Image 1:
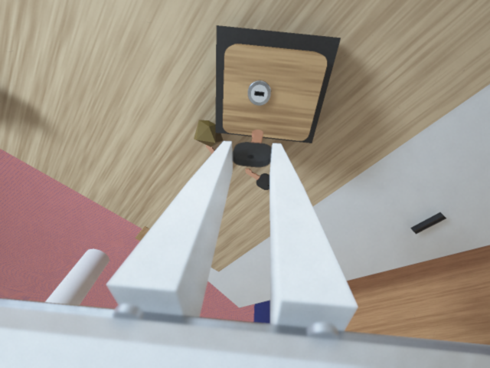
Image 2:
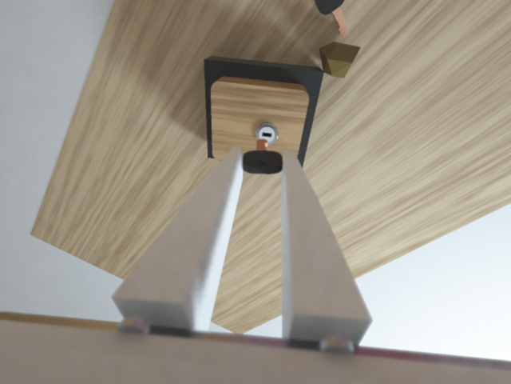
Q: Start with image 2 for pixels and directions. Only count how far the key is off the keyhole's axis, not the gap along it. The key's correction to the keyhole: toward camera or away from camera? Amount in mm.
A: Away from camera, 13 mm.

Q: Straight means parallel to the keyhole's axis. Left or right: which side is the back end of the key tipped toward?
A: Right

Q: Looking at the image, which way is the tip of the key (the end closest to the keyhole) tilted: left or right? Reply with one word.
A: left

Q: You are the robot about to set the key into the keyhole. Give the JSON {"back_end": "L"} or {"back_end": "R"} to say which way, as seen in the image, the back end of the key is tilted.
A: {"back_end": "R"}

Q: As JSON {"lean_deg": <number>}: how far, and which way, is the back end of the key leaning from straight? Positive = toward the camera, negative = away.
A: {"lean_deg": 2}

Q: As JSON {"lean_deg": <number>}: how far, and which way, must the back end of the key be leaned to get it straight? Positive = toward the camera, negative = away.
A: {"lean_deg": -2}

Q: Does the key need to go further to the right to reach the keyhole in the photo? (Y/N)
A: Y

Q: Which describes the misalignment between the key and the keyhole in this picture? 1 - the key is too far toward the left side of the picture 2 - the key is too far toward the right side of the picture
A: 1
